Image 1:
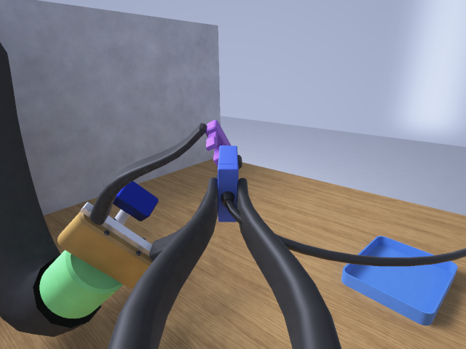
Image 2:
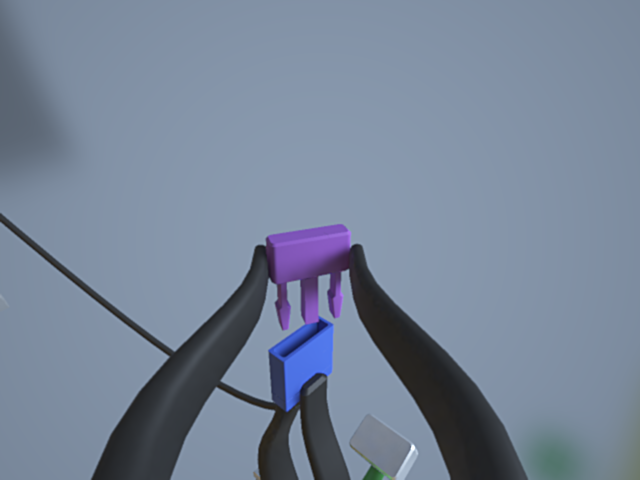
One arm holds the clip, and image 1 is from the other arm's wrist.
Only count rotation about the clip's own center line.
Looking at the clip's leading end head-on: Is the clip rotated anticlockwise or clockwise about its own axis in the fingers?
clockwise
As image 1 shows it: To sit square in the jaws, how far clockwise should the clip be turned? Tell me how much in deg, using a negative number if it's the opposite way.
-19
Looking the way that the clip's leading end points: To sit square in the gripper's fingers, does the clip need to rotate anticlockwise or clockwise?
clockwise
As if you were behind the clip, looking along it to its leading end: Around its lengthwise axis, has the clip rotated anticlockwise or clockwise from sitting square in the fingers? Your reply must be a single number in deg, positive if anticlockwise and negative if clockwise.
19
